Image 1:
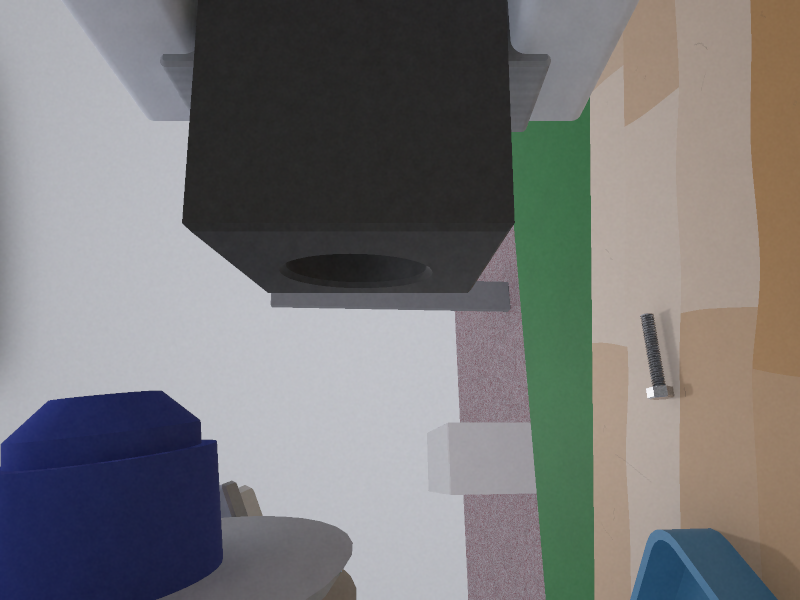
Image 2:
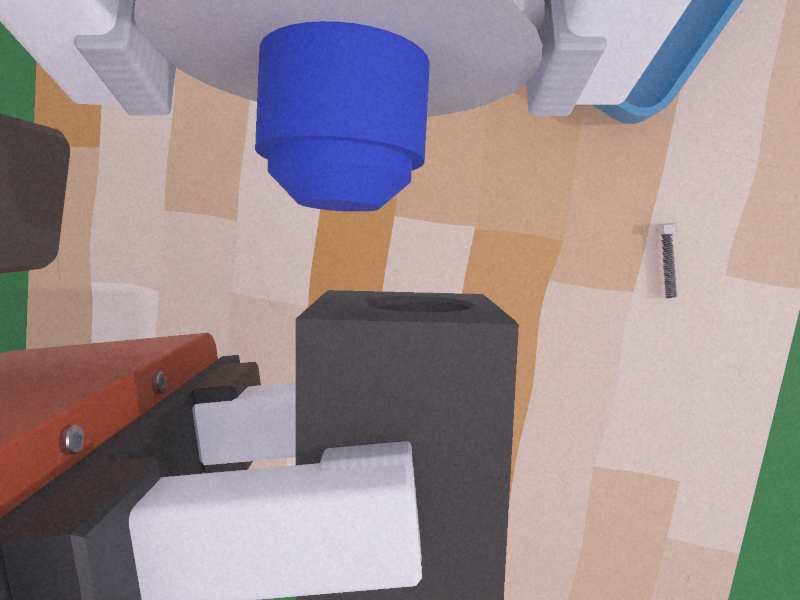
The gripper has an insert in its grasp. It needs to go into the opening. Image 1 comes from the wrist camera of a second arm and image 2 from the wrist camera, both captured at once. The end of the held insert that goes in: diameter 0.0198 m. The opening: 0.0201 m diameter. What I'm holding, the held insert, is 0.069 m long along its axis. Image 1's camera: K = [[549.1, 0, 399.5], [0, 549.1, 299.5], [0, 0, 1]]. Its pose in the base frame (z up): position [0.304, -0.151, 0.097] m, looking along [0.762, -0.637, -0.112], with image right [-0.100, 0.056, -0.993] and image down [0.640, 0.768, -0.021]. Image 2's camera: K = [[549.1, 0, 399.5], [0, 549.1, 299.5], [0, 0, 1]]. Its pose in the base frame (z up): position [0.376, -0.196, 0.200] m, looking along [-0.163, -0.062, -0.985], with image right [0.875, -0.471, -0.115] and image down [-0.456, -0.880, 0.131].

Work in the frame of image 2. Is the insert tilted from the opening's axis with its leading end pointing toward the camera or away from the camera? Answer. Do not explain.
Toward
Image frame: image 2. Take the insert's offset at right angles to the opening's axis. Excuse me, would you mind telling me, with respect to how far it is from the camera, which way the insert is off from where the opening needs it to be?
Too near the camera
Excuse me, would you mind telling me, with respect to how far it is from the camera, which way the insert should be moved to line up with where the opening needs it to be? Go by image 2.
Farther from the camera
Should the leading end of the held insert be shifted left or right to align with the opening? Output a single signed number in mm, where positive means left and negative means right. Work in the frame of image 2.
-13.4
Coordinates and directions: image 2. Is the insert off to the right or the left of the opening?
It's off to the left.
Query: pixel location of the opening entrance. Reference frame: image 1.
[356, 273]
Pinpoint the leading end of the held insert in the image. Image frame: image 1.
[107, 395]
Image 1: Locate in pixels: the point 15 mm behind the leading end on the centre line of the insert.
[110, 532]
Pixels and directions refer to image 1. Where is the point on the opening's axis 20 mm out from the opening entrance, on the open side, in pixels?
[354, 415]
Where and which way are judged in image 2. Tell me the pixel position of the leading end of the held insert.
[338, 205]
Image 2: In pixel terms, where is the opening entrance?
[419, 303]
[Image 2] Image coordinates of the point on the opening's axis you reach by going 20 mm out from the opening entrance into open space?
[422, 198]
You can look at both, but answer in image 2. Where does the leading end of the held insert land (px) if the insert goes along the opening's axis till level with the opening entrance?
[337, 327]
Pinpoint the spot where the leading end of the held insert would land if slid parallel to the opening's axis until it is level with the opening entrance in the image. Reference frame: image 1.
[120, 249]
